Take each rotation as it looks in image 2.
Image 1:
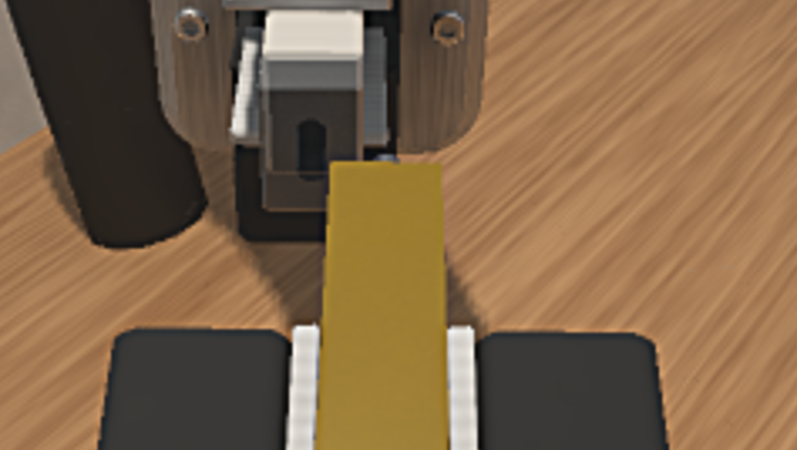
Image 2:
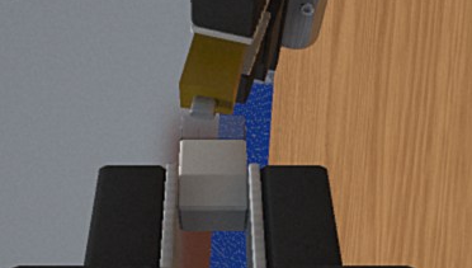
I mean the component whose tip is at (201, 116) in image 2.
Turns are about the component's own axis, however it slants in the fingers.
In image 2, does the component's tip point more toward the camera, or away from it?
Toward
